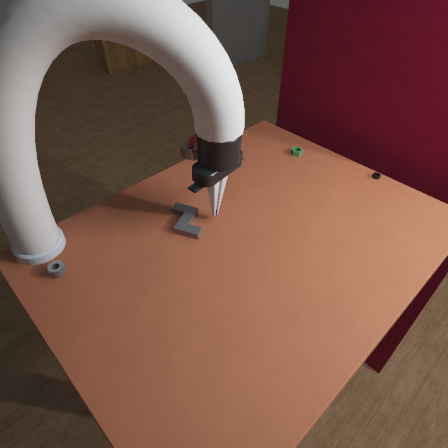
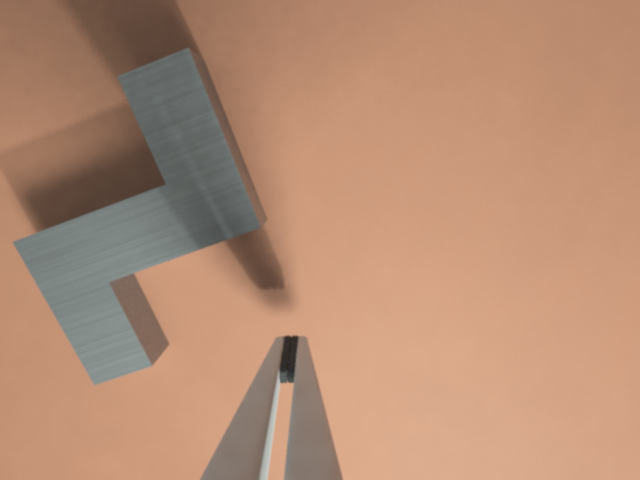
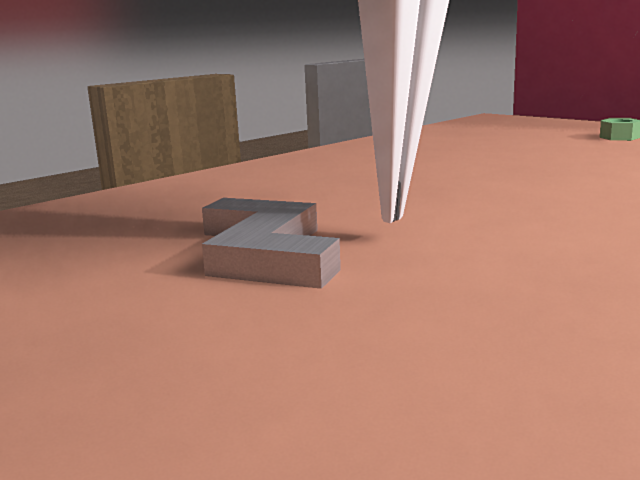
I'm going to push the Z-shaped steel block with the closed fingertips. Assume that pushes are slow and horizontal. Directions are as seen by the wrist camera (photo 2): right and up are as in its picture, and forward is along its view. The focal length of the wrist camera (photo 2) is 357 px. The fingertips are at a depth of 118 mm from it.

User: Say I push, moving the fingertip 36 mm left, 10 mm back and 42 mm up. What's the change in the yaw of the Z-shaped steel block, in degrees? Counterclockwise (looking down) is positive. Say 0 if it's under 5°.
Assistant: 18

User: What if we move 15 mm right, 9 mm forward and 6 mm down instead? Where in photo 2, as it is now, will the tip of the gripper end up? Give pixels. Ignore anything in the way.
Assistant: [336, 351]
